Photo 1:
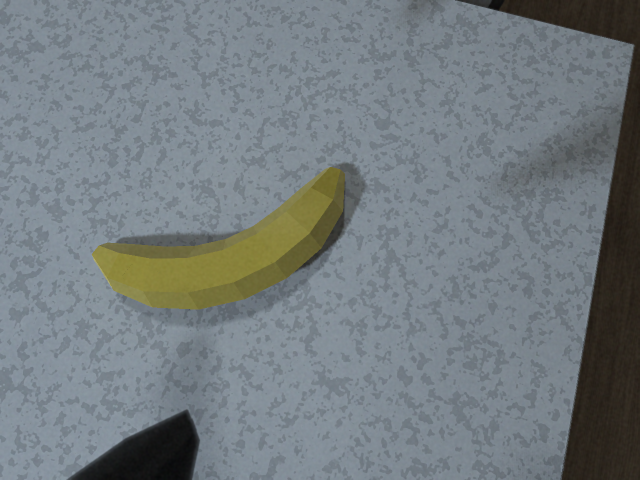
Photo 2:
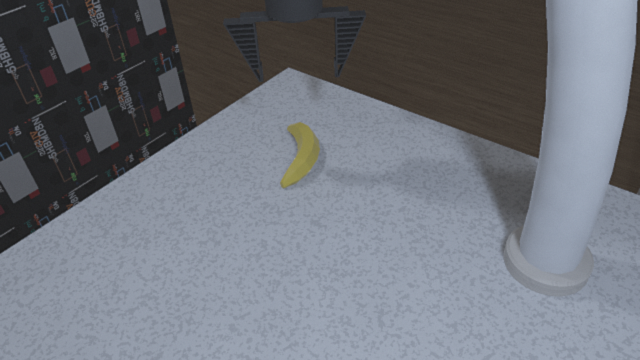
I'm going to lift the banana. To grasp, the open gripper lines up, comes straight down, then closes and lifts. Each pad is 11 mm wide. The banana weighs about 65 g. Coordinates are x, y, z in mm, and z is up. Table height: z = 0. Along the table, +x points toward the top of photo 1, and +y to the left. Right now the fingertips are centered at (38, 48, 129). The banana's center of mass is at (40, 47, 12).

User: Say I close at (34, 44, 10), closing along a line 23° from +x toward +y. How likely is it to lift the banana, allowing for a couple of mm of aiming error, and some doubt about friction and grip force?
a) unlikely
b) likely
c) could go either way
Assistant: b
